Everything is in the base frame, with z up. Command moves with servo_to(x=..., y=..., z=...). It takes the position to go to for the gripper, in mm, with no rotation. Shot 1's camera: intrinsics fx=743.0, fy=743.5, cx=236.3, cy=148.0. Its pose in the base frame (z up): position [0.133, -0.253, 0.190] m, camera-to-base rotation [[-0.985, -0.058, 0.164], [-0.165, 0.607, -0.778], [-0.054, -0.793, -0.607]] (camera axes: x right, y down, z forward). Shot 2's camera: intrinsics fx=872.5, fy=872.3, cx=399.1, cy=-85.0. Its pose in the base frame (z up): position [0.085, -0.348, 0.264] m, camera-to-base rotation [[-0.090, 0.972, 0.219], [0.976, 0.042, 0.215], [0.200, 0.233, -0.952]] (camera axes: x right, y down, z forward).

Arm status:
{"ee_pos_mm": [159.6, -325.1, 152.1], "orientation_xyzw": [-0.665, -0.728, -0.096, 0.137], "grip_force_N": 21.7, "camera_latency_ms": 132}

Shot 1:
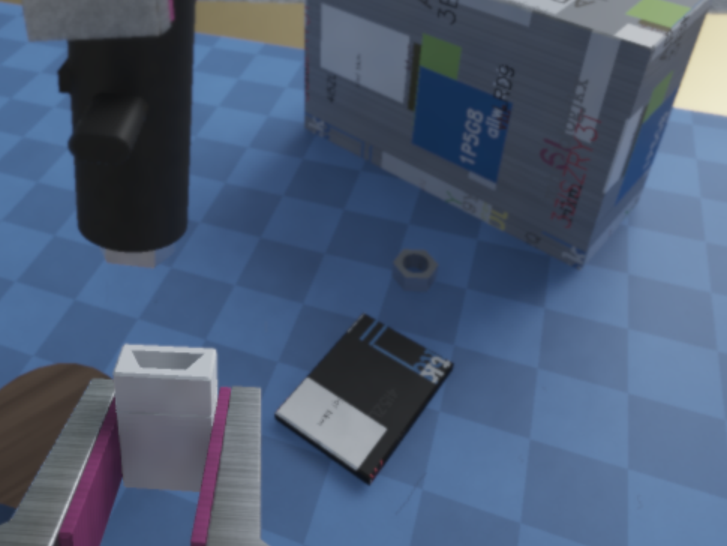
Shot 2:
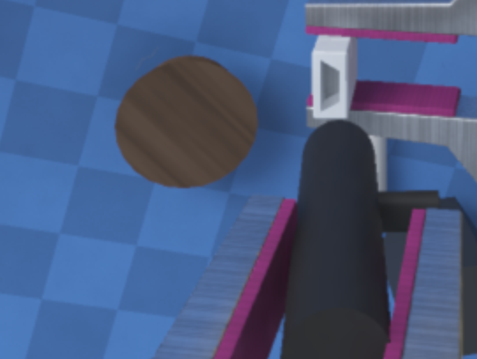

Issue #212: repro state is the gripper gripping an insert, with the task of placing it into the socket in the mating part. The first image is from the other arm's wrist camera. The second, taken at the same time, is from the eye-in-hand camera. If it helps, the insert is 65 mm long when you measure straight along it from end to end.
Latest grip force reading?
21.7 N
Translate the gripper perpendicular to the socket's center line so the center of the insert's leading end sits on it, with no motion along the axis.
servo_to(x=157.2, y=-329.5, z=151.0)
